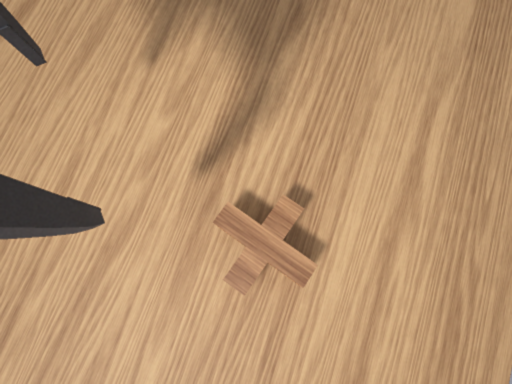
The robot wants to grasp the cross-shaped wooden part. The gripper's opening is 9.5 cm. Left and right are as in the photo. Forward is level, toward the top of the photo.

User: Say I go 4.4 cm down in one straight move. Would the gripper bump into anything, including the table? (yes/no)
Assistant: no
